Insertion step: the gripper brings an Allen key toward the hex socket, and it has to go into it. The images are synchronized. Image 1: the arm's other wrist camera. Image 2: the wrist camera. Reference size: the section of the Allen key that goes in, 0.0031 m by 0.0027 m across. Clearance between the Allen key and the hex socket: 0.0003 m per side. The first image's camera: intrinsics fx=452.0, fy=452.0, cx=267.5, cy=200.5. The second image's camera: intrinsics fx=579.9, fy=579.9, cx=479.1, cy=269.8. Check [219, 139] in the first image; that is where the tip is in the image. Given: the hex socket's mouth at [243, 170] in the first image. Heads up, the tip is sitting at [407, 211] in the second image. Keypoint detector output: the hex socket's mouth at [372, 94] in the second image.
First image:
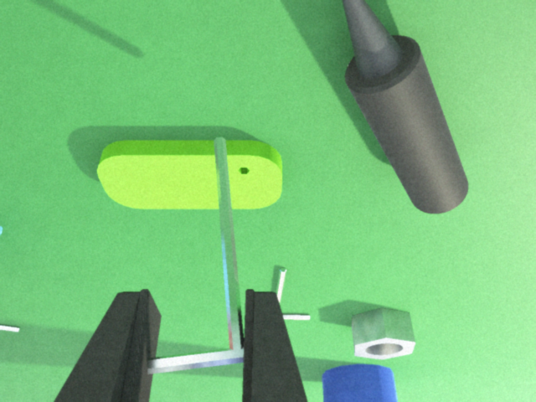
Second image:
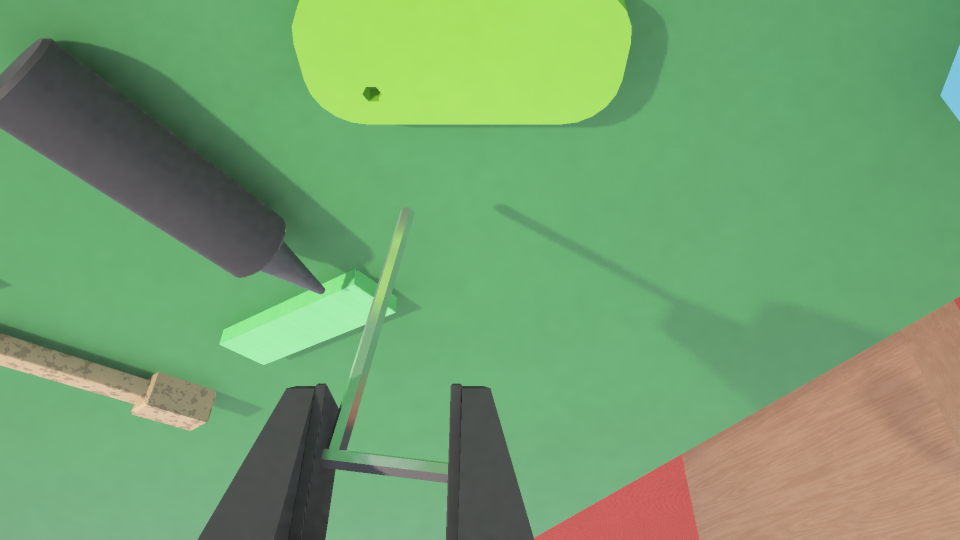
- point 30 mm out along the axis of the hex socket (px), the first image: [240, 253]
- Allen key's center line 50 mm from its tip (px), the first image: [235, 327]
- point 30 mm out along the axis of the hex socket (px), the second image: [351, 211]
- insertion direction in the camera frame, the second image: [0.00, -0.81, 0.59]
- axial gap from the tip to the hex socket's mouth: 9.0 mm
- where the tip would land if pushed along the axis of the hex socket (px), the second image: [410, 181]
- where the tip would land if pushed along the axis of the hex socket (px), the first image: [221, 116]

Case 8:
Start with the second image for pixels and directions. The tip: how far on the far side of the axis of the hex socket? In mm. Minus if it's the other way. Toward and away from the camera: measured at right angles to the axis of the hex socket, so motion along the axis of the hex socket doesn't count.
21.7

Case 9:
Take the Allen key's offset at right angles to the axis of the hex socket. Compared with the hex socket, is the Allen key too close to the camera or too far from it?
Too far

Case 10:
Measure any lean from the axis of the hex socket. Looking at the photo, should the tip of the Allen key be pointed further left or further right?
It should be pointed further left.

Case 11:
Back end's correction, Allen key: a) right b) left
a

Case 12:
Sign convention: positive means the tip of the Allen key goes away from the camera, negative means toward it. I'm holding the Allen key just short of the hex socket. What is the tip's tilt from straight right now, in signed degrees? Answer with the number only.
4

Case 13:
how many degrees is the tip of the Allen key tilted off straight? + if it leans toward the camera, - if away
-4°
